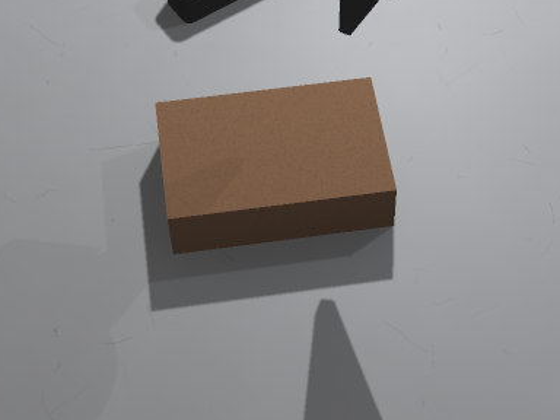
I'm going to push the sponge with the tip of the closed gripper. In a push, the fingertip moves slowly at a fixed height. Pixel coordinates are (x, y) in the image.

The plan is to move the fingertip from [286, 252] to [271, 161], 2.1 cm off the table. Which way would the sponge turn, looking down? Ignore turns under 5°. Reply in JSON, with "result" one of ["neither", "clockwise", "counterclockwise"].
{"result": "neither"}
